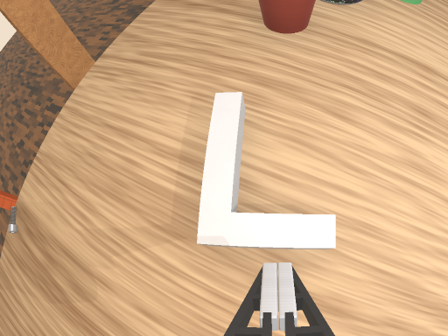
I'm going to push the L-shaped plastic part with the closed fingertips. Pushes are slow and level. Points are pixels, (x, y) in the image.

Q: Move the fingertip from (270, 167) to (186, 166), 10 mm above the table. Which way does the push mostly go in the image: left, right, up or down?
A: left

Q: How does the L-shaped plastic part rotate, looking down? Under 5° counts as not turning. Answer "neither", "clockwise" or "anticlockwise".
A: anticlockwise
